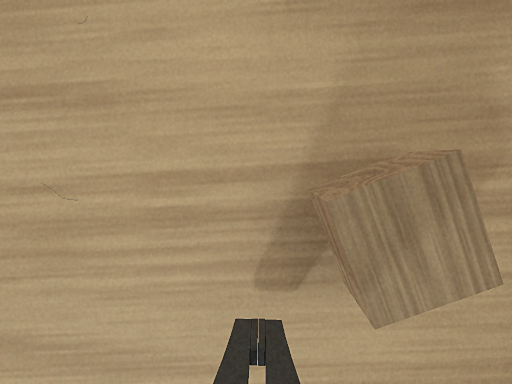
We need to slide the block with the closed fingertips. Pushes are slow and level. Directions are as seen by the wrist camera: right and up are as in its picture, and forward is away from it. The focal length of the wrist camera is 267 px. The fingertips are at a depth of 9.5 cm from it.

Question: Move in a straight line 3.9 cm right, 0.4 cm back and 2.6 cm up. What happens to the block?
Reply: It slides, and turns counterclockwise by about 25° (seen from above).
